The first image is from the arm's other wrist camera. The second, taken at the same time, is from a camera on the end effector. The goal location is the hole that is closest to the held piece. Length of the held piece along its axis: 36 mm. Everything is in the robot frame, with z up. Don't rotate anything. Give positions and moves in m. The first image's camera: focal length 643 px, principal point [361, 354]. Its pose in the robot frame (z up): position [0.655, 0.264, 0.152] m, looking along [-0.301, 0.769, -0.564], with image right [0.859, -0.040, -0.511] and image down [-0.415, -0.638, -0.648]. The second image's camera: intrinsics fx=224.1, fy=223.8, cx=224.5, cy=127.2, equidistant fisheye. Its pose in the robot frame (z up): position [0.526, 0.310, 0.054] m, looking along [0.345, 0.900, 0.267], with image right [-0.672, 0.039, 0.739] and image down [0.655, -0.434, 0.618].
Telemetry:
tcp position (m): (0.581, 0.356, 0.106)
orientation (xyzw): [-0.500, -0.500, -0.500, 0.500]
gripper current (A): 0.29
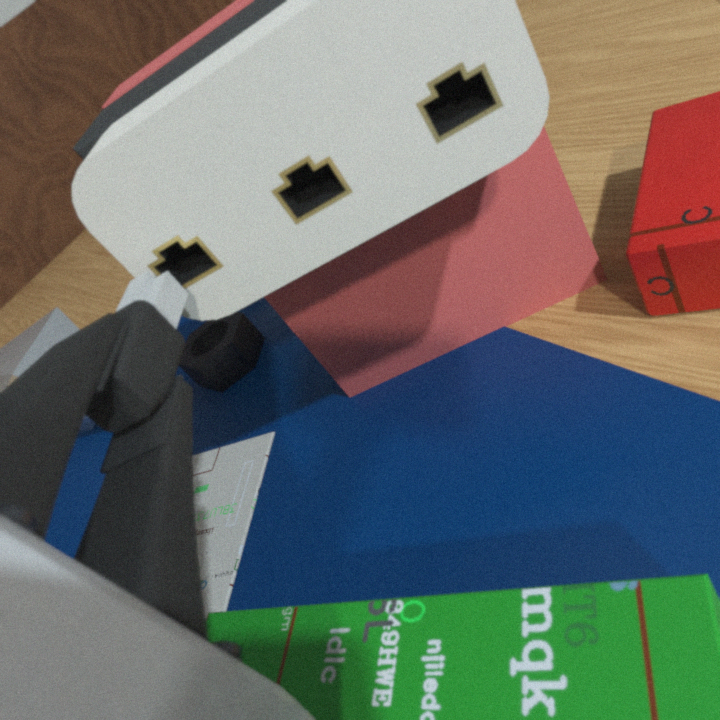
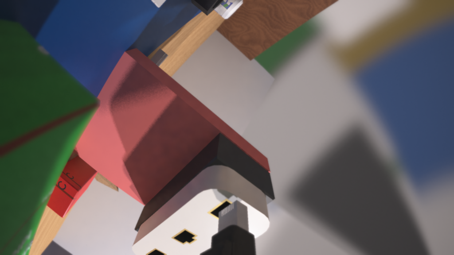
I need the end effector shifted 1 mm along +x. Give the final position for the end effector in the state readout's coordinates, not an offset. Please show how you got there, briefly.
Now at (0.581, 0.356, 0.106)
Move by (0.001, 0.000, 0.000)
x: 0.581 + 0.001 = 0.582
y: 0.356 + 0.000 = 0.356
z: 0.106 + 0.000 = 0.106
Final answer: (0.582, 0.356, 0.106)

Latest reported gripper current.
0.29 A

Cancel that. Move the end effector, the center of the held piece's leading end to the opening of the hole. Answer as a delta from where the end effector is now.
(0.007, 0.004, 0.000)
